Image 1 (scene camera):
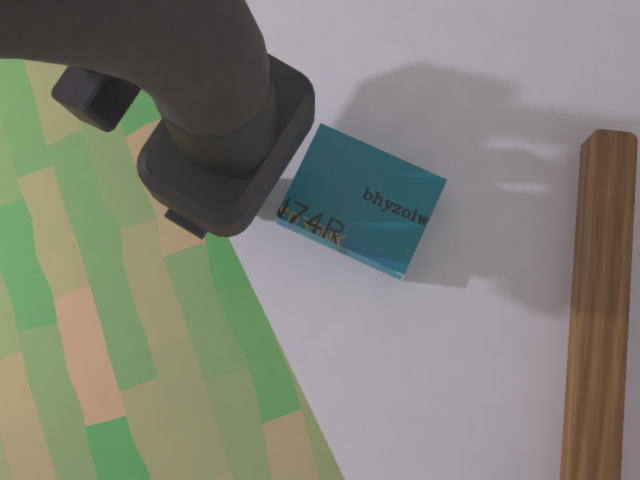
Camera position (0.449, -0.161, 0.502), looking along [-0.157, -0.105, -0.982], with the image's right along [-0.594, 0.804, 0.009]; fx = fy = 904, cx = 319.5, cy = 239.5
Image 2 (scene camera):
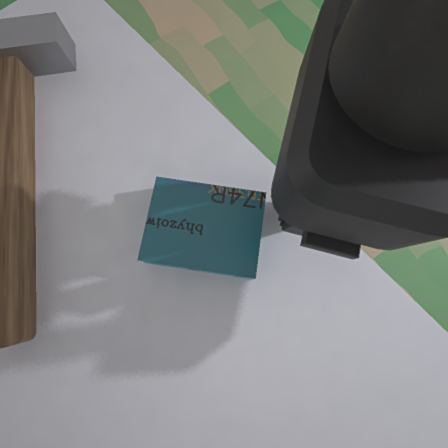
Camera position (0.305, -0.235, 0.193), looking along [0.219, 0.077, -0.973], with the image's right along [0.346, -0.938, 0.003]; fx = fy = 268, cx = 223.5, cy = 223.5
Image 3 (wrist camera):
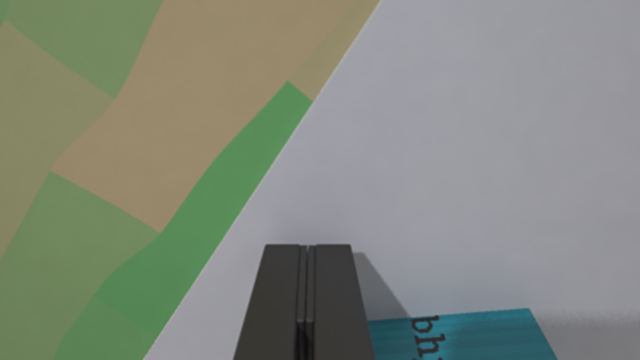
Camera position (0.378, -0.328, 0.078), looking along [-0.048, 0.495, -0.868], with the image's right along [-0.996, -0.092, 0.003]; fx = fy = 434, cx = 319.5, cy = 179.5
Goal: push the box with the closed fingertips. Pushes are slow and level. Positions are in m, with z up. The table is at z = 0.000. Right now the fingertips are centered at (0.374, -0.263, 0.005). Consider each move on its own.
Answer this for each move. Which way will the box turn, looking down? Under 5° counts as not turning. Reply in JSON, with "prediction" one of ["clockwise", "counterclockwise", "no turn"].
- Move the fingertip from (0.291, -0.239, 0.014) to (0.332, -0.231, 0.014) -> {"prediction": "counterclockwise"}
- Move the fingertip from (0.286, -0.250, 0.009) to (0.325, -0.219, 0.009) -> {"prediction": "no turn"}
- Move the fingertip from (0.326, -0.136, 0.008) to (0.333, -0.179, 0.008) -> {"prediction": "no turn"}
